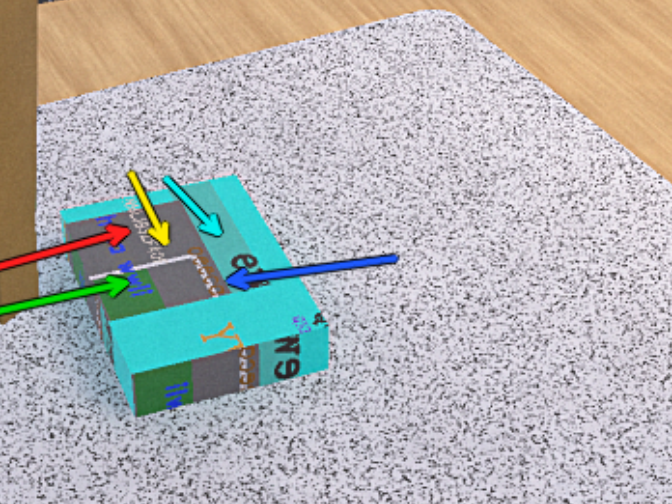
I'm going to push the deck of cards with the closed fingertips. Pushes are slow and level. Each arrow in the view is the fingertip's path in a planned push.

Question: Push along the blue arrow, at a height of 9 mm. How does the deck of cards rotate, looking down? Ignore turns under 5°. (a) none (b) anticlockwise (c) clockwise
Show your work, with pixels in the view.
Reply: The push goes from (394, 258) to (230, 280).
In the view, it goes mostly left.
The center of mass is at (189, 286).
The push's line passes through the center of mass.
Pushing left, through the center of mass, slides it with almost no turn.
Answer: a
